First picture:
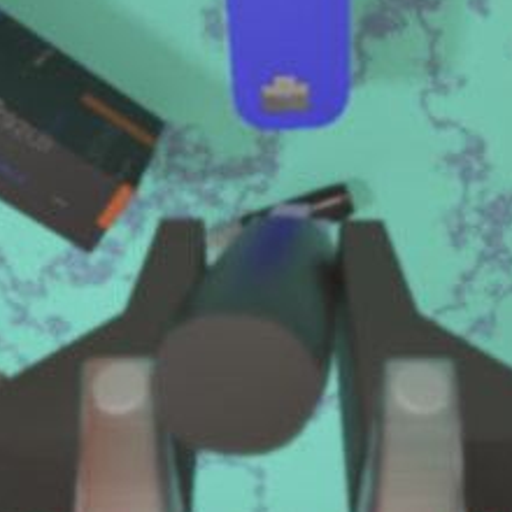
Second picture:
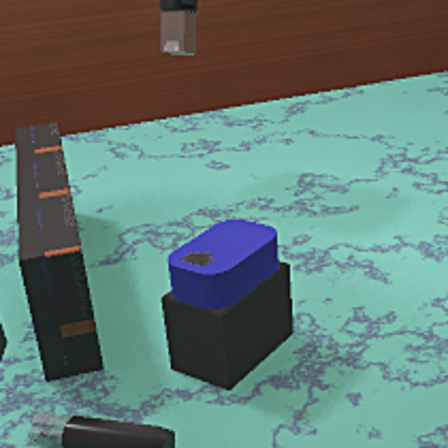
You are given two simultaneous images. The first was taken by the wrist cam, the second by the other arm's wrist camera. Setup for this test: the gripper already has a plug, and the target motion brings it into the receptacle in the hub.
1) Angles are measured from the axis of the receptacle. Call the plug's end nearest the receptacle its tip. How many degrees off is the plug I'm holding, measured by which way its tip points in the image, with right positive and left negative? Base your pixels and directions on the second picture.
-8°
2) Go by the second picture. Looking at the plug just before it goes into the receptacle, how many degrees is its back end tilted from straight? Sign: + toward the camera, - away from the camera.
-17°
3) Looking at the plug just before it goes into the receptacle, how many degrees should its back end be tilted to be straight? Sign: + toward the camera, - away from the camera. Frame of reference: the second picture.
+17°
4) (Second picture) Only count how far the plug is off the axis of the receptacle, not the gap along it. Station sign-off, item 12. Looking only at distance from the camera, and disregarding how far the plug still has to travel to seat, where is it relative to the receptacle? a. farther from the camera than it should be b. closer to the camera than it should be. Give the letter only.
a
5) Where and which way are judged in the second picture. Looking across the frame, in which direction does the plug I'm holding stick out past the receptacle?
To the right.
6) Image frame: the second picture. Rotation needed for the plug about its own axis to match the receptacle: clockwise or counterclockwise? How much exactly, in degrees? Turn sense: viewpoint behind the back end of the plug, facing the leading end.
counterclockwise, 3°
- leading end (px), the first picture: [292, 239]
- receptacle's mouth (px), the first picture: [285, 98]
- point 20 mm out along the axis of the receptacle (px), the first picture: [286, 122]
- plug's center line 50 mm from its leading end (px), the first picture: [245, 356]
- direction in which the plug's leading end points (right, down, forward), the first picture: [0.09, -0.15, 0.98]
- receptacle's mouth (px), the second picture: [197, 259]
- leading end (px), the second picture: [178, 53]
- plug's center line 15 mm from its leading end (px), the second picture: [179, 11]
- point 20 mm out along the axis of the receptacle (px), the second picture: [192, 215]
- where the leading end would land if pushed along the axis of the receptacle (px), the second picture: [201, 256]
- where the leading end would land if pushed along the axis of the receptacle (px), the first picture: [284, 86]
